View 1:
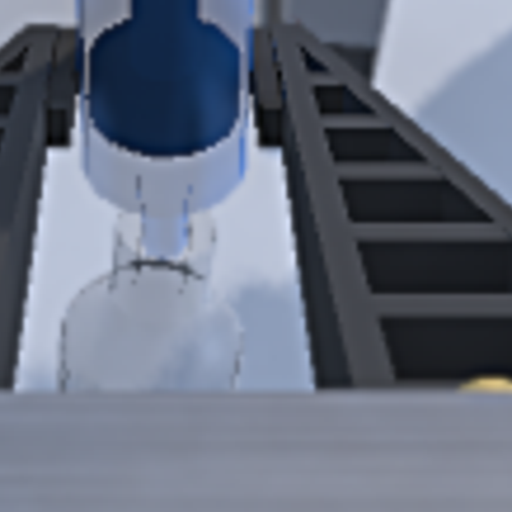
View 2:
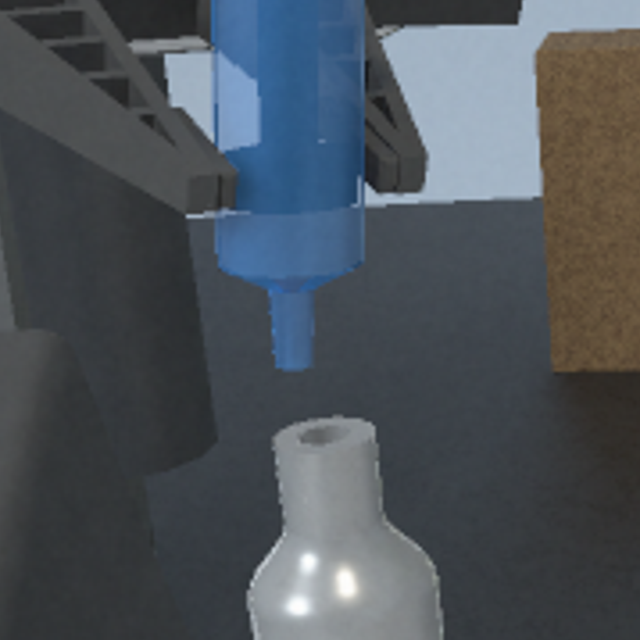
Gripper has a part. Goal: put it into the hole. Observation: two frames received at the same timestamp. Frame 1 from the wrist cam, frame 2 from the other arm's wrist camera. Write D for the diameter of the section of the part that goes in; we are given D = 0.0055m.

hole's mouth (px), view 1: (166, 225)
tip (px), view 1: (164, 245)
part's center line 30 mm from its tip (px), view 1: (164, 21)
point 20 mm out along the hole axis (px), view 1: (183, 89)
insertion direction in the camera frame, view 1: [-0.09, 0.82, 0.57]
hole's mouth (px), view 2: (324, 435)
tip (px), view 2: (294, 365)
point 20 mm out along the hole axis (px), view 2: (304, 264)
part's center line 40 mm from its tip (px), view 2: (288, 23)
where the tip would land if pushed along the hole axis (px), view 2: (299, 412)
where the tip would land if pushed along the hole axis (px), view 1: (159, 284)
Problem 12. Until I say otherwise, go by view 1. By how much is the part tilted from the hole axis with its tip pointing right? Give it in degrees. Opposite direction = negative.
5.1
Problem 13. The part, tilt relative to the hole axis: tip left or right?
right
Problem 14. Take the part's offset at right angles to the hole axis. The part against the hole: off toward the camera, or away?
toward the camera
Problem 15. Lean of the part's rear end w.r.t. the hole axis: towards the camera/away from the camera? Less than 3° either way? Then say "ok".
ok
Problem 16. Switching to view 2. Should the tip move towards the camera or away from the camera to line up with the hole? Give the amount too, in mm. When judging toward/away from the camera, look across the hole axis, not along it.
towards, 8.9 mm
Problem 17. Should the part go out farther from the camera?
No
